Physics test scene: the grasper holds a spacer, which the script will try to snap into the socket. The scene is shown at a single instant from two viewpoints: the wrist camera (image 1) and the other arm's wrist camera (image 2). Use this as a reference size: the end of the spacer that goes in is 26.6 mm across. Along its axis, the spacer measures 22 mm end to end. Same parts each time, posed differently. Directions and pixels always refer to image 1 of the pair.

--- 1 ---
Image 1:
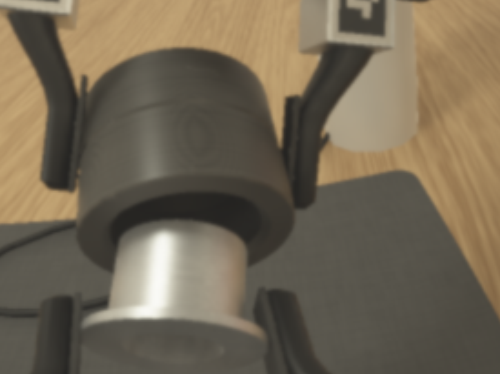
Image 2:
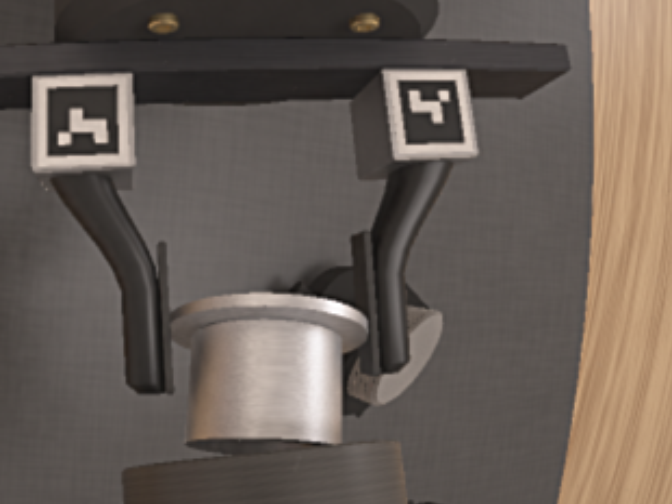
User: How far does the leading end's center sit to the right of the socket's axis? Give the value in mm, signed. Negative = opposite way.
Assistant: -1.2
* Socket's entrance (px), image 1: (186,238)
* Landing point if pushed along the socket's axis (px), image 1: (181,242)

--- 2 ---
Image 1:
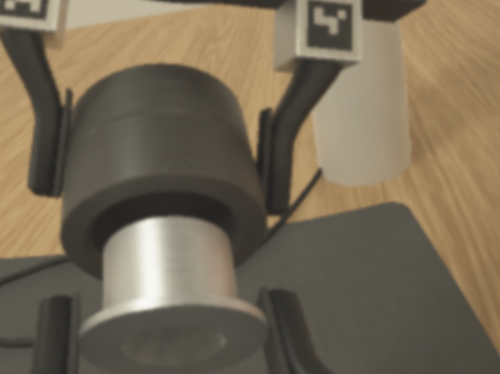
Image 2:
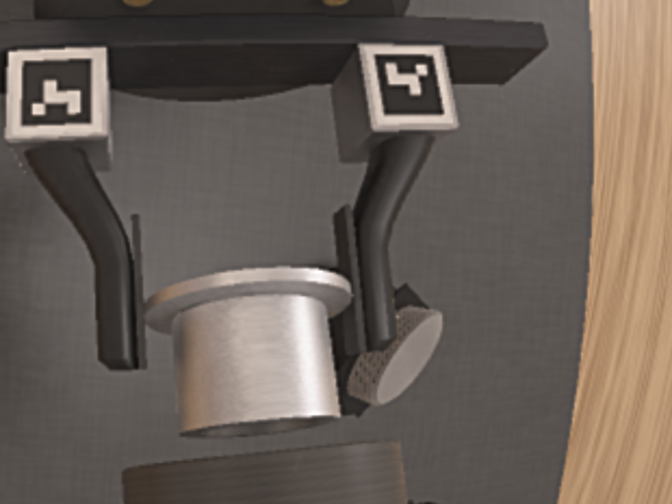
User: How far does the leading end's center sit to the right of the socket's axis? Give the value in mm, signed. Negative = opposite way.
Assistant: 0.4
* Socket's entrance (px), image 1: (164,240)
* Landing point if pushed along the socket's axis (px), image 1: (165,234)

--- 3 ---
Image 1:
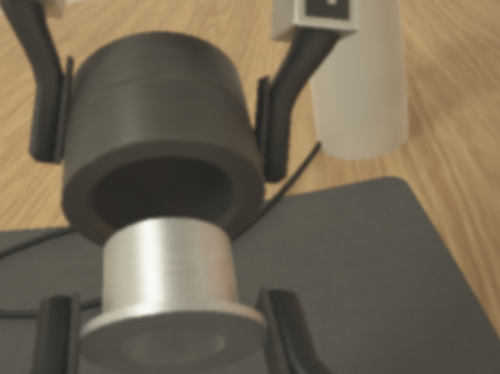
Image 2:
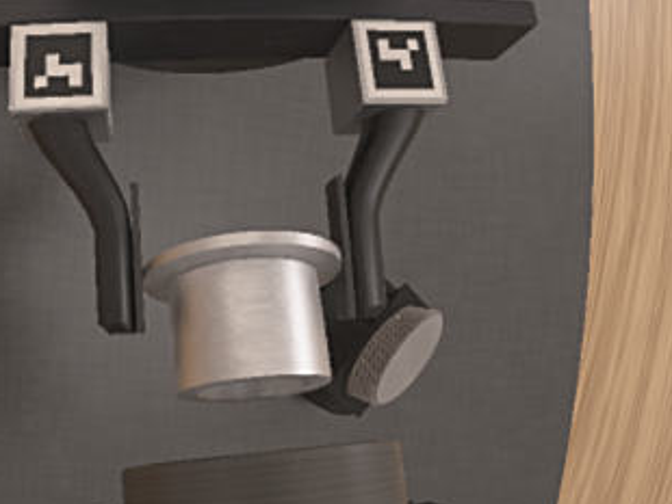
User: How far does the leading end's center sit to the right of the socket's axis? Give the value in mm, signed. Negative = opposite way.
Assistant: 0.0
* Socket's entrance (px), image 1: (163,206)
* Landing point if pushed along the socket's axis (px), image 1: (163,206)

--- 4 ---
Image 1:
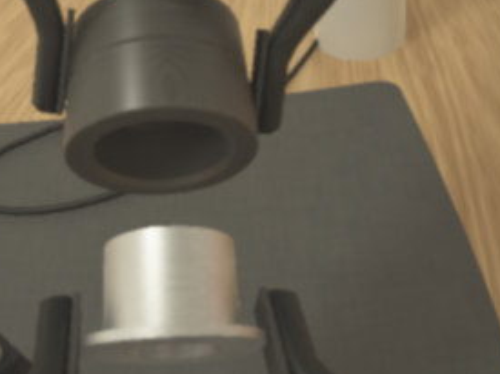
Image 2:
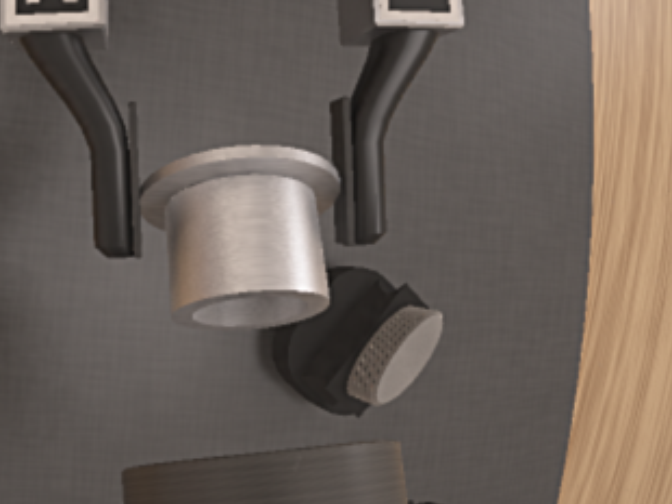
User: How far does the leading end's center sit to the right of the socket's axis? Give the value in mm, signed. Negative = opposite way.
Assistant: 0.7
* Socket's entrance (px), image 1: (161,158)
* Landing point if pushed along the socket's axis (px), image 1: (164,146)

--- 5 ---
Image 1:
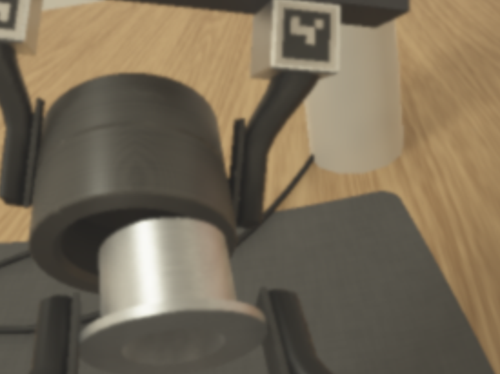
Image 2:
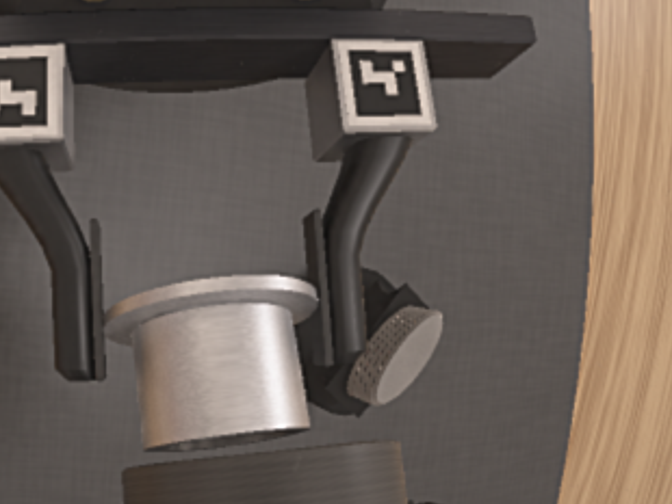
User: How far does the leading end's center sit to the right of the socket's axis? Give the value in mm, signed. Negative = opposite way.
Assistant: 6.3
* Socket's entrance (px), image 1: (133,252)
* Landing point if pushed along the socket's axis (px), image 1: (161,239)

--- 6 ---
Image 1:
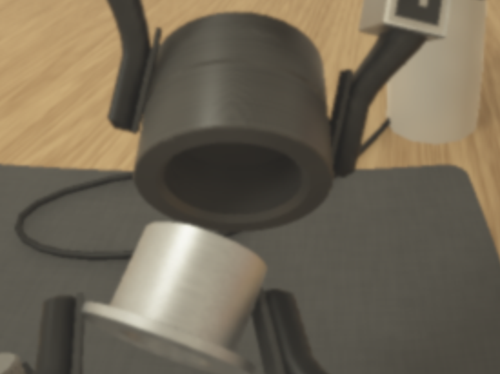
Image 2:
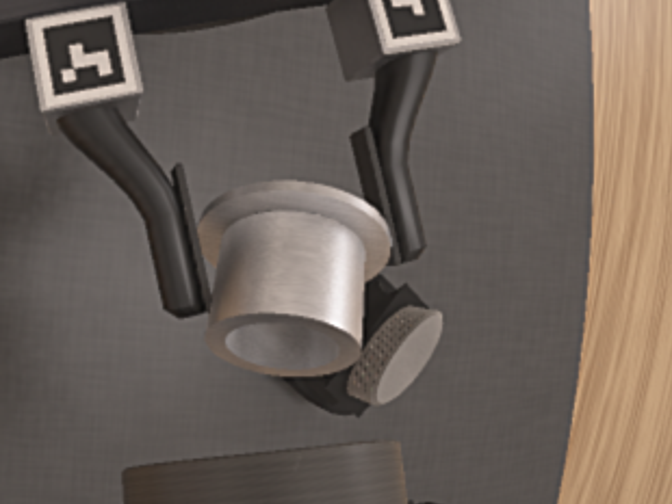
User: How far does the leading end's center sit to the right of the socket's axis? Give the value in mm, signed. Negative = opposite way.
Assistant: -4.7
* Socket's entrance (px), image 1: (232,187)
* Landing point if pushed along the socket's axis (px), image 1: (212,177)
